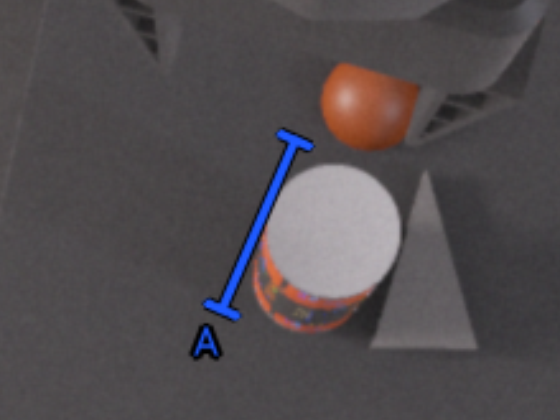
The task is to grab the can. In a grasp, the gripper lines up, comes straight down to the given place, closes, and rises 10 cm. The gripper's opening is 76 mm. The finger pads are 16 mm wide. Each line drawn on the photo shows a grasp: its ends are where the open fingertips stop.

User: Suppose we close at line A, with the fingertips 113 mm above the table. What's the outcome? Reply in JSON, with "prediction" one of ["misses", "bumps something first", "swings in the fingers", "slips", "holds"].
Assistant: {"prediction": "slips"}
